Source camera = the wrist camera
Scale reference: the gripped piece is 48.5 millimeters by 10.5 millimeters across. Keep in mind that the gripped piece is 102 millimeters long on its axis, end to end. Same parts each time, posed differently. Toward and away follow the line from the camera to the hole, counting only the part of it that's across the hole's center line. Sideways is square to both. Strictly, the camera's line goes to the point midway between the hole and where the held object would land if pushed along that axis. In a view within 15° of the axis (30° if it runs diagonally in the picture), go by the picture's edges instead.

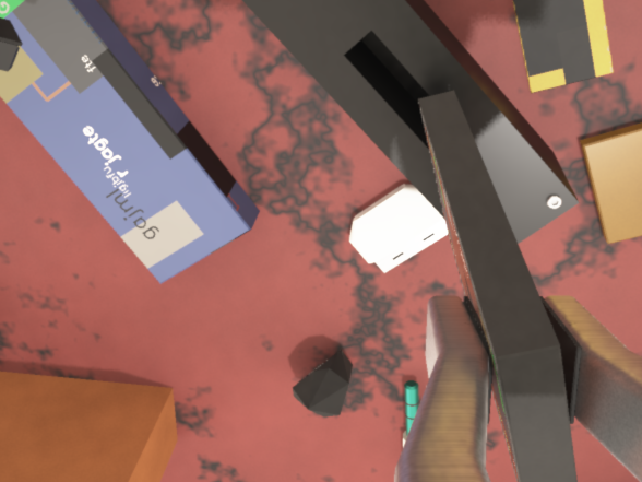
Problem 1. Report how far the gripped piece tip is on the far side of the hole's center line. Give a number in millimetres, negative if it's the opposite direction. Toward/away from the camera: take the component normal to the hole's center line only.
18.7
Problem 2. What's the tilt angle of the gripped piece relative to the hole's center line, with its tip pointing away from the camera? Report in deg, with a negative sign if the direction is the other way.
-9
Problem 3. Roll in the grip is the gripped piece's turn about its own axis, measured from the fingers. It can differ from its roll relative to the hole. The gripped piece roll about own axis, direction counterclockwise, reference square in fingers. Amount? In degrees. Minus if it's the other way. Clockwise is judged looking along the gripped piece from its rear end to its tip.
16
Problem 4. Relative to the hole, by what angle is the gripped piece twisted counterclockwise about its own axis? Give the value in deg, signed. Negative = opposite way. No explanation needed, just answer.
-28
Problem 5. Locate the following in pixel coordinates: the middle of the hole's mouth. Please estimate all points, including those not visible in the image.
[410, 102]
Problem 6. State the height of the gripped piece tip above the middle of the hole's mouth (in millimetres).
6.5 mm

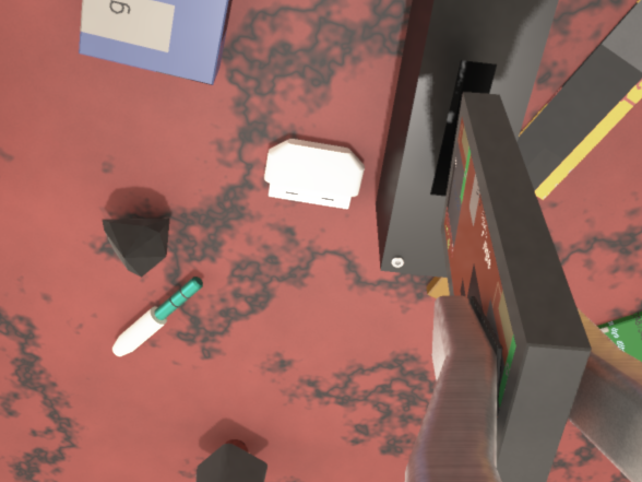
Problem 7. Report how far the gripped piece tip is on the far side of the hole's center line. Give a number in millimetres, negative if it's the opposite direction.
2.2
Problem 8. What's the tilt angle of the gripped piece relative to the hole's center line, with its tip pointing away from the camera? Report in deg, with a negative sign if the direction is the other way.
1
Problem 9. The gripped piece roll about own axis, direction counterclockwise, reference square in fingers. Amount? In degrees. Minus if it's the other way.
-2
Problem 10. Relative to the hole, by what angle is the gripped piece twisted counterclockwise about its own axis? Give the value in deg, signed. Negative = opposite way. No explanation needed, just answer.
4
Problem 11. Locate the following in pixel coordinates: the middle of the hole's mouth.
[461, 133]
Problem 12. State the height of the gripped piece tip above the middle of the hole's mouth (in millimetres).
16.7 mm

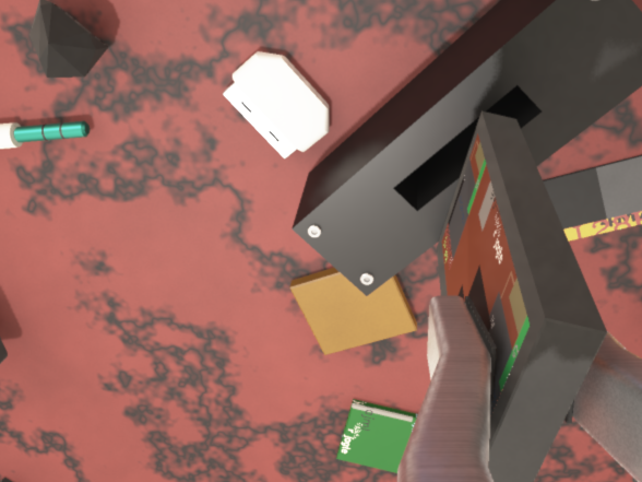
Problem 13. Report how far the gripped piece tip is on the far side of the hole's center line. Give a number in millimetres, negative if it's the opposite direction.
11.8
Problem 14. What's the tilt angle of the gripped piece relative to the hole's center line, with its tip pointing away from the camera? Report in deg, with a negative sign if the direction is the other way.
0
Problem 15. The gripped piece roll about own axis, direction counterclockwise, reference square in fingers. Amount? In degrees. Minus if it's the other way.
-11
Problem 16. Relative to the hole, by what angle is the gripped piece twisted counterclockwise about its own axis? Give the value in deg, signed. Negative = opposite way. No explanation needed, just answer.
33
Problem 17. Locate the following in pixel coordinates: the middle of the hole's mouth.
[464, 151]
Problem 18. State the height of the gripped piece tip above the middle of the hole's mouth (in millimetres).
0.9 mm
